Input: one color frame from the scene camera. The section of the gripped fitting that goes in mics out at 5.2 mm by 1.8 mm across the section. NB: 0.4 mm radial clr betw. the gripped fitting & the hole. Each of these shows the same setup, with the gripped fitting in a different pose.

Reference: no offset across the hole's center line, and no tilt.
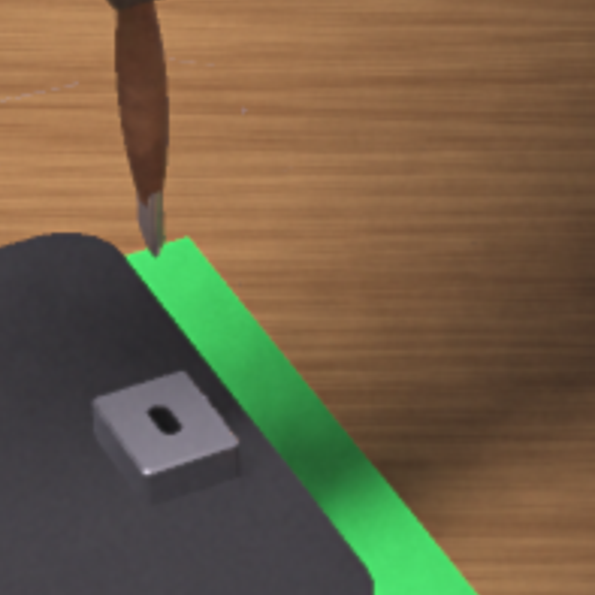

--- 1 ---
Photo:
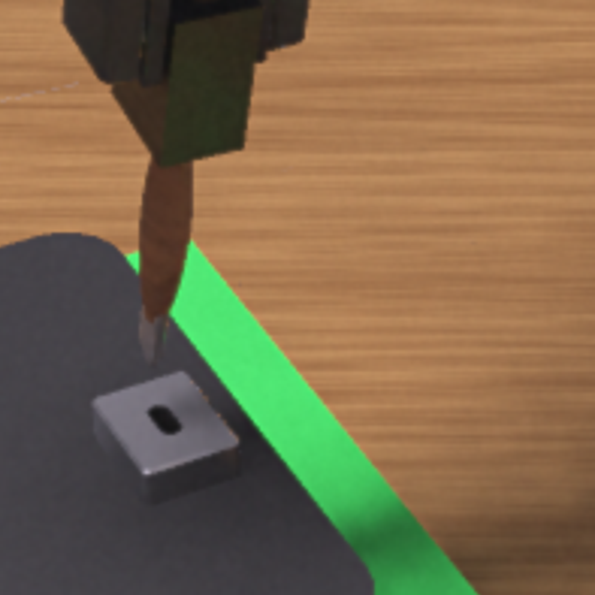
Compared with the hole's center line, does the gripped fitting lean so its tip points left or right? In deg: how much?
8 deg left
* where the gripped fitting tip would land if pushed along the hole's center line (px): (154, 421)

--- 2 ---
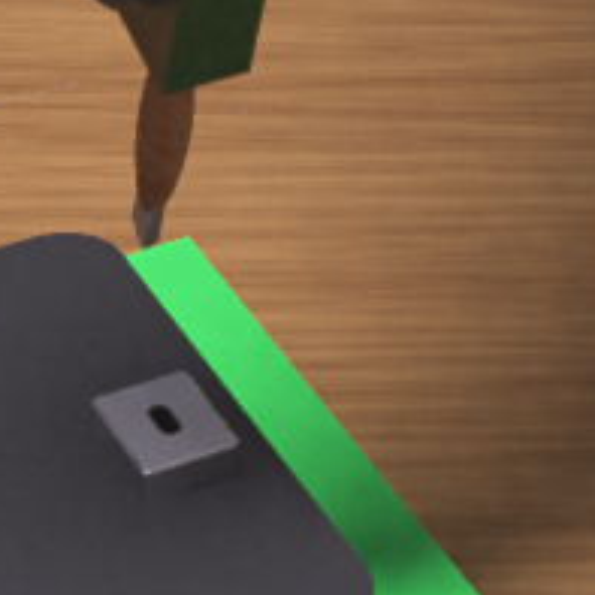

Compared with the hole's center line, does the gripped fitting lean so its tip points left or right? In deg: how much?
9 deg left
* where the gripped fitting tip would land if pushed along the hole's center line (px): (155, 422)

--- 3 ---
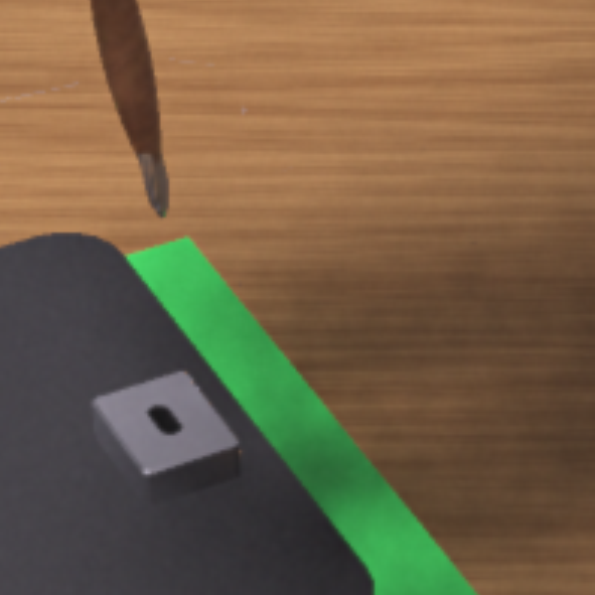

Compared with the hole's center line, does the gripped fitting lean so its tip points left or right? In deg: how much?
8 deg right
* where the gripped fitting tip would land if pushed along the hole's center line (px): (176, 406)

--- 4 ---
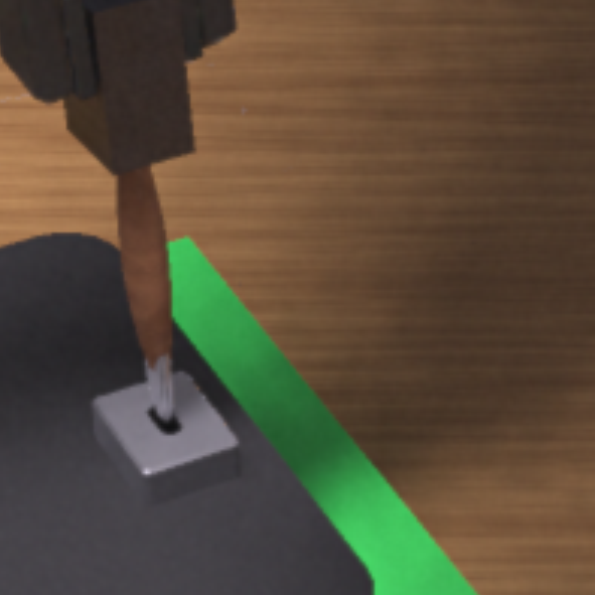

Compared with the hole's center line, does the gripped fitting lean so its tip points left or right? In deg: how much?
3 deg right
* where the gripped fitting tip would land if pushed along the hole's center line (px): (164, 420)

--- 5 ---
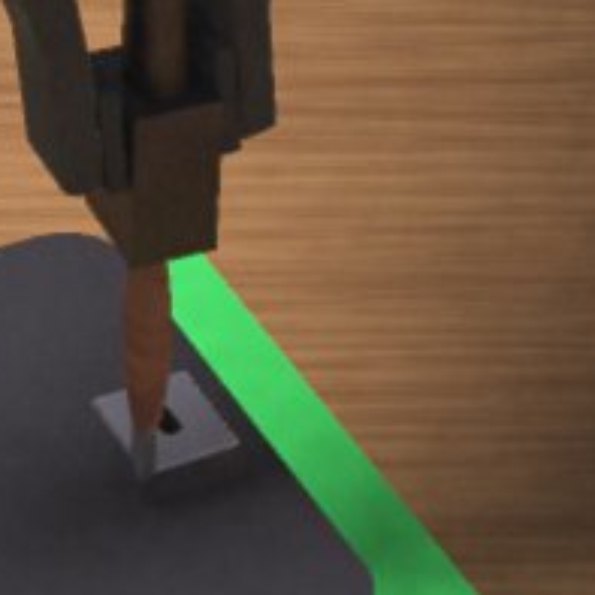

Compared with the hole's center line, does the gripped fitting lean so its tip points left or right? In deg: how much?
5 deg left
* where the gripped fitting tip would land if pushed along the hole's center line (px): (142, 479)

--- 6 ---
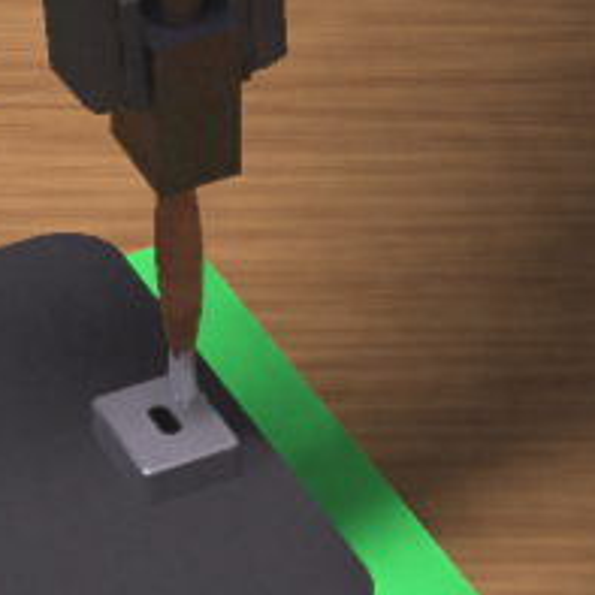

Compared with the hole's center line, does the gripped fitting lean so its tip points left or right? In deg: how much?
1 deg left
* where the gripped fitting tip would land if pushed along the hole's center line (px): (184, 413)

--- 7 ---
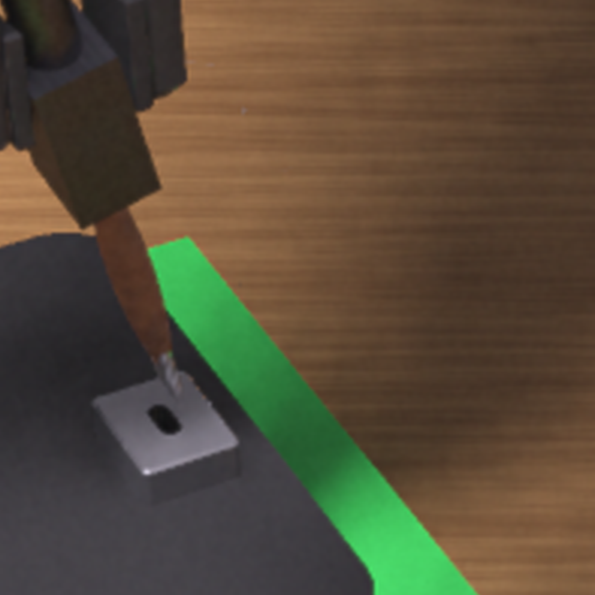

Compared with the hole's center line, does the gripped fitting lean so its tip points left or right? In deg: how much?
11 deg right
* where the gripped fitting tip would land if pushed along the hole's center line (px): (176, 405)
